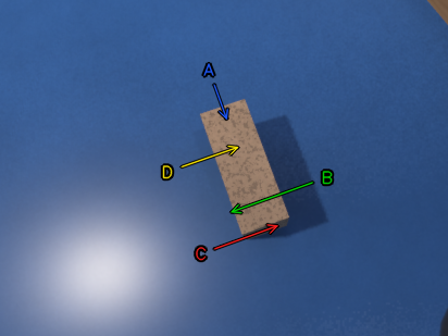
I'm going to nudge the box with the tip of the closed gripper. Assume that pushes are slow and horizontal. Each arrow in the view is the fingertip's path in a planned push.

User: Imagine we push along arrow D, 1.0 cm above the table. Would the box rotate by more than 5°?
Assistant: Yes.
